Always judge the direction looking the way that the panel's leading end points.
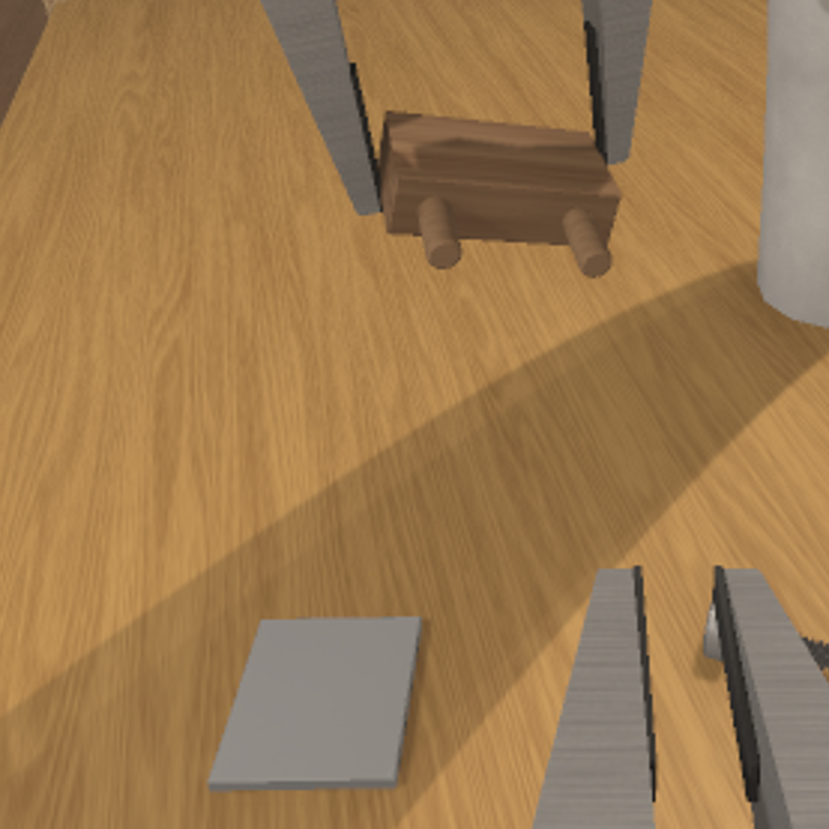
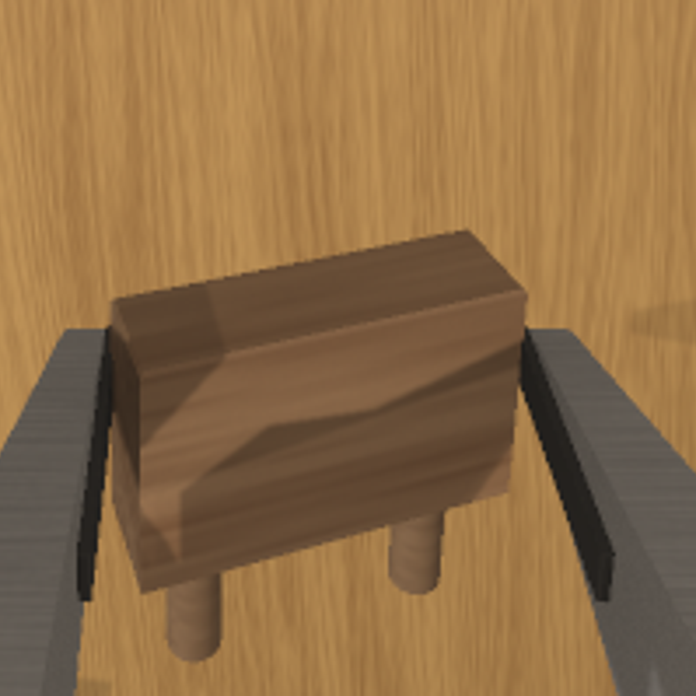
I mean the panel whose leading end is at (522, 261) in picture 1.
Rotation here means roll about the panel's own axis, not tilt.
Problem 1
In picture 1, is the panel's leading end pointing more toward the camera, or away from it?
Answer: toward
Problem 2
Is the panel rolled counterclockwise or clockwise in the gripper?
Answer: counterclockwise
